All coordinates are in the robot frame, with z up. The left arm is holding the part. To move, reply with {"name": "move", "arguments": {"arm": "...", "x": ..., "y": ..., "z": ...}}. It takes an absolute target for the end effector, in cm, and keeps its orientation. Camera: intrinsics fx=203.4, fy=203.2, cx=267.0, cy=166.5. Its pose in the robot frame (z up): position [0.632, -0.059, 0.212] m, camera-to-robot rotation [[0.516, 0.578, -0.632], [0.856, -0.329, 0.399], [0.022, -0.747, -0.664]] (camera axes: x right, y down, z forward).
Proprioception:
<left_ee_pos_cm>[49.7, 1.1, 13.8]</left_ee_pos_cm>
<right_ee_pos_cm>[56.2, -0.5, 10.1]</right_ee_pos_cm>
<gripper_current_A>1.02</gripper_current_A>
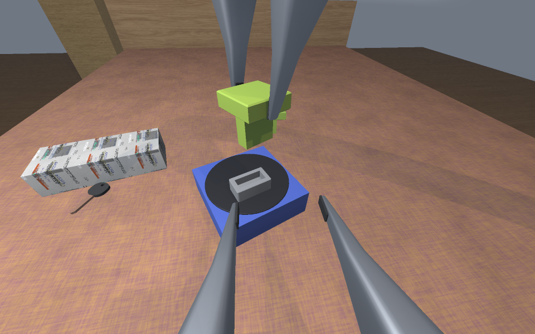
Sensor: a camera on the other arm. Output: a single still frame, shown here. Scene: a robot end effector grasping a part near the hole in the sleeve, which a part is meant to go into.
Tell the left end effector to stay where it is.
{"name": "move", "arguments": {"arm": "left", "x": 49.7, "y": 1.1, "z": 13.8}}
